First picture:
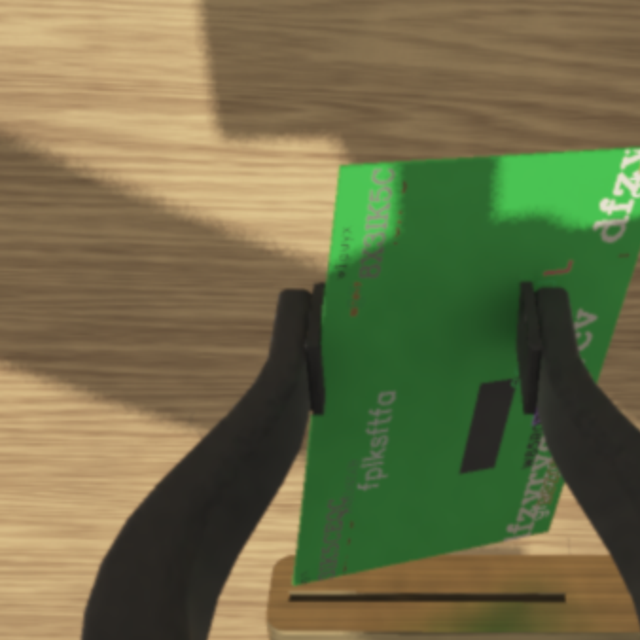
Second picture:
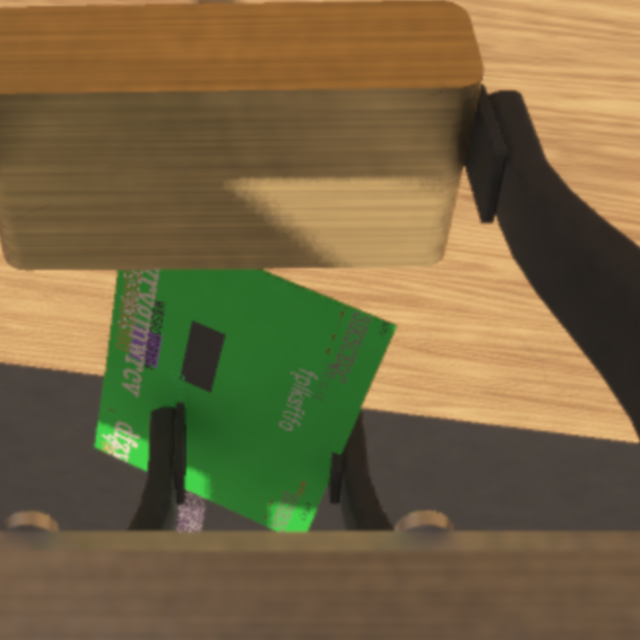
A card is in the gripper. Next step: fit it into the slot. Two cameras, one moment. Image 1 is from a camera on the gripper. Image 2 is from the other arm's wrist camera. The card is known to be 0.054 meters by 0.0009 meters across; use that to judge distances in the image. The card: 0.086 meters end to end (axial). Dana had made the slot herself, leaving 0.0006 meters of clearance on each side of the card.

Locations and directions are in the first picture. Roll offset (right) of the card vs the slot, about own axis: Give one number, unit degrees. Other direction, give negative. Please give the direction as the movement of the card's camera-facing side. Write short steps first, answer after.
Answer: Across its tip, its midline runs from (299, 583) to (541, 532)
Matched to the slot, that would run from (294, 542) to (556, 570)
So it's rolled about 23° right
So: 23
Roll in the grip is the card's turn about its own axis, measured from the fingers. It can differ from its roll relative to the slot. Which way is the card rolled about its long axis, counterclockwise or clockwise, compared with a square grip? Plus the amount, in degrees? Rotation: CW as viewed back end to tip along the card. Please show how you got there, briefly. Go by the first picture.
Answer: Across its tip, its midline runs from (299, 583) to (541, 532)
Square in the fingers, that would run from (294, 542) to (556, 570)
So it's rolled about 23° counterclockwise
So: counterclockwise, 23°
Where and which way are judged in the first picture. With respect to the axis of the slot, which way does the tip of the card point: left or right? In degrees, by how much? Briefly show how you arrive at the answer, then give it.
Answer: Tip at (426, 557)
50 mm back along its center line: (472, 352)
If it were straight, that would be at (425, 349)
The difference has a component of 46.7 px right
At about 6.09 px/mm, that's 46.7 / 6.09 = 7.7 mm
Its back end leans asin(7.7 / 50) = 9° that way, so its tip points left
So: left, 9°
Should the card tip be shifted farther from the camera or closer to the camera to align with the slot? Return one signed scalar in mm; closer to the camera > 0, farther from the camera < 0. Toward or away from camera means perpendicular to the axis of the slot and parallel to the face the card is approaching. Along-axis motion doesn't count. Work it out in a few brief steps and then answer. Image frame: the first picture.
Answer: The first picture: tip at (426, 557), slot at (426, 597)
The second picture: tip at (257, 268), slot at (258, 230)
Let g be the gap along the axis, d the offset away from the first picture's camera, and s the offset to the right in the first picture
s ≈ -0.1 mm
In the first picture it looks 7.6 mm out along the axis: 0.64 g + 0.77 d = 7.6
In the second picture it looks 6.9 mm out along the axis: 0.65 g - 0.76 d + 0.04 s = 6.9
Solving: g = 11.2 mm, d = 0.5 mm
So: 0.5
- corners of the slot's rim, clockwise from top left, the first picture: (290, 592), (563, 593), (565, 601), (289, 601)
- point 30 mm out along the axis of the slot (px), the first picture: (426, 489)
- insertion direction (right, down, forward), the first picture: [0.02, 0.79, 0.61]
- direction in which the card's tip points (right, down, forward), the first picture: [-0.13, 0.79, 0.61]
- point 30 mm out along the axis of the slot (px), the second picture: (255, 330)
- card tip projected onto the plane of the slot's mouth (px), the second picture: (258, 228)
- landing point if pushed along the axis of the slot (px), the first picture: (426, 595)
